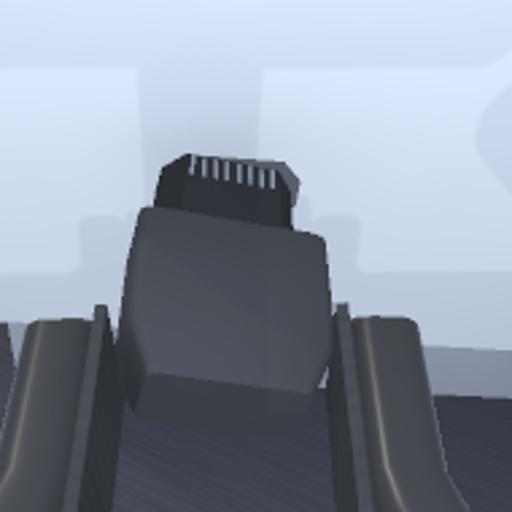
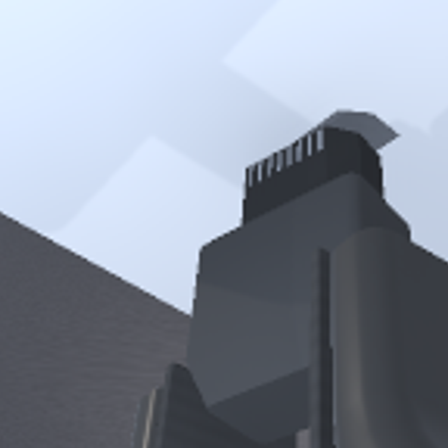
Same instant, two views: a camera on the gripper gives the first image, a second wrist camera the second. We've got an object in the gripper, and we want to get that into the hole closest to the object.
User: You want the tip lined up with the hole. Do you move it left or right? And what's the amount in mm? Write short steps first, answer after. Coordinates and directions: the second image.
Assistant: Tip at (304, 165), hole at (325, 153)
Gap along the axis ≈ 2.9 mm
Pushed straight in, it lands at (305, 150)
Its miss has a component of 20.8 px left
Scale that way ≈ 7.6 px/mm
Offset = 20.8 / 7.6 = 2.7 mm
So: 2.7 mm right

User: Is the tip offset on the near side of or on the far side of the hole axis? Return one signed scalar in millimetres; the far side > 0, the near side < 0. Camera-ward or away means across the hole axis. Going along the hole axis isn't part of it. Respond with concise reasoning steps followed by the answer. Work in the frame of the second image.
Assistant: The second image: tip at (304, 165), hole at (325, 153)
The first image: tip at (225, 182), hole at (235, 181)
Let g be the gap along the axis, d the offset away from the second image's camera, and s the offset to the right in the second image
s ≈ -2.7 mm
In the second image it looks 1.5 mm out along the axis: 0.69 g + 0.73 d + 0.01 s = 1.5
In the first image it looks -1.3 mm across the axis (right is positive): -0.76 d + 0.64 s = -1.3
Solving: g = 2.8 mm, d = -0.6 mm
So: -0.6

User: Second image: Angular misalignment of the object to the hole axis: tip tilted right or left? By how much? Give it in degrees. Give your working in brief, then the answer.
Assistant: Tip at (304, 165)
30 mm back along its center line: (301, 367)
If it were straight, that would be at (300, 367)
The difference has a component of 0.7 px right
At about 9.7 px/mm, that's 0.7 / 9.7 = 0.1 mm
Its tail end leans asin(0.1 / 30) = 0° that way
So: 0 degrees

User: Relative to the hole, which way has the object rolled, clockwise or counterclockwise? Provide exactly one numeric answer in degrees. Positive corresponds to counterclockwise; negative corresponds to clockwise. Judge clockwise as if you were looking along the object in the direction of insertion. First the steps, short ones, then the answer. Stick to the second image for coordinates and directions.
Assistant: Across its tip, its midline runs from (250, 193) to (362, 135)
Matched to the hole, that would run from (257, 199) to (355, 129)
So it's rolled about 9° clockwise
So: -9
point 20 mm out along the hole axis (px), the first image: (234, 294)
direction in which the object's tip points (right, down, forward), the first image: [0.00, -0.70, 0.71]
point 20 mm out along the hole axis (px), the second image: (326, 273)
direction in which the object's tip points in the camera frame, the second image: [0.00, -0.70, 0.71]
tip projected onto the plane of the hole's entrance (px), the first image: (225, 168)

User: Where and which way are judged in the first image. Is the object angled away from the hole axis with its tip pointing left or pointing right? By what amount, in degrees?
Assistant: 0 degrees

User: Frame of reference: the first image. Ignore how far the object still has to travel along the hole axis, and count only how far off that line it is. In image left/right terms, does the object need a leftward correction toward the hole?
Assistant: No
